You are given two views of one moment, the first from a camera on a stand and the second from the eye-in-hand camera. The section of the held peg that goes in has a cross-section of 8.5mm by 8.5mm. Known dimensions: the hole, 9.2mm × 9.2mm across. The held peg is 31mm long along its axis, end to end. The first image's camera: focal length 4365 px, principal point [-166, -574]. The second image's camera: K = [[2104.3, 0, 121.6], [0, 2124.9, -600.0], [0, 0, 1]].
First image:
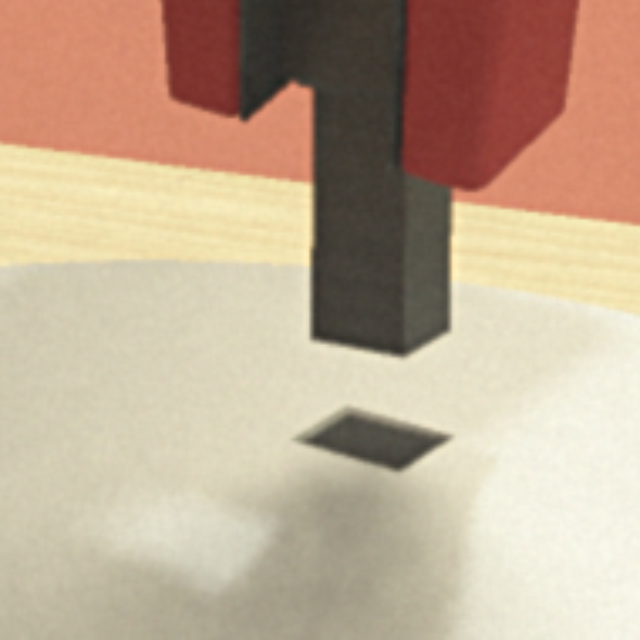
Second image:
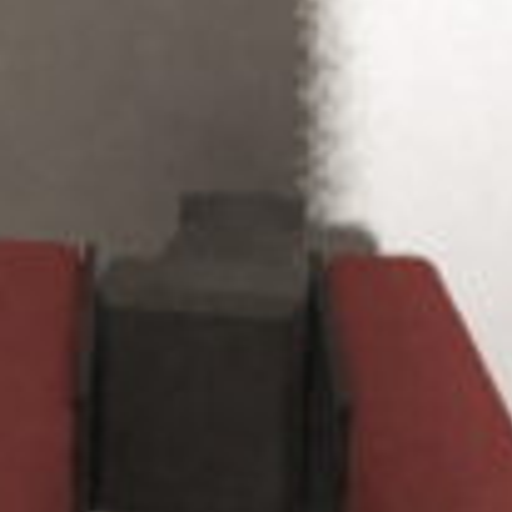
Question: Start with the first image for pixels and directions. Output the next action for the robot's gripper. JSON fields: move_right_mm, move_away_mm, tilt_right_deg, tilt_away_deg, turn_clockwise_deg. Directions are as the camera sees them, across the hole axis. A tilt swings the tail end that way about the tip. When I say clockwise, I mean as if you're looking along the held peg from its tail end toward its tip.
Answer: {"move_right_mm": 0.0, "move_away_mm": 0.0, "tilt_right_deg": 4, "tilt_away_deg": -3, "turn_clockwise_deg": 0}

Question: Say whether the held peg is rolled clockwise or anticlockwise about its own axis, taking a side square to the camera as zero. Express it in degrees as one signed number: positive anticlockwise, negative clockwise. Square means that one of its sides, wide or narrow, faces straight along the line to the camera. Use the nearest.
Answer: -27
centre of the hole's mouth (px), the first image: [372, 438]
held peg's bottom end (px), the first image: [380, 336]
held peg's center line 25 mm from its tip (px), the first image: [383, 34]
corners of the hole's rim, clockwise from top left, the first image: [296, 439], [349, 408], [448, 436], [397, 469]
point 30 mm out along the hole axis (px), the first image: [400, 84]
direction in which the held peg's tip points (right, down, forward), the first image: [0.00, 0.99, 0.10]
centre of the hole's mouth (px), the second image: [239, 265]
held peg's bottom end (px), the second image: [239, 292]
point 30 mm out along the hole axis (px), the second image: [238, 373]
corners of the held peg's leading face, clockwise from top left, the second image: [180, 223], [302, 231], [300, 363], [176, 354]
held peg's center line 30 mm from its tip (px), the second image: [195, 404]
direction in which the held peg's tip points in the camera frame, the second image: [0.14, 0.20, 0.97]
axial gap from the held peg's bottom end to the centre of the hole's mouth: 8.7 mm
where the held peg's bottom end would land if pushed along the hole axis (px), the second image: [240, 265]
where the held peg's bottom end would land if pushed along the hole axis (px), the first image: [373, 438]

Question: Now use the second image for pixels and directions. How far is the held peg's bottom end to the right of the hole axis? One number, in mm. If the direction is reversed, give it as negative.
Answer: 0.0

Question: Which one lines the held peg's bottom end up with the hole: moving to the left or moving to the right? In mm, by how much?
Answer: 0.0 mm
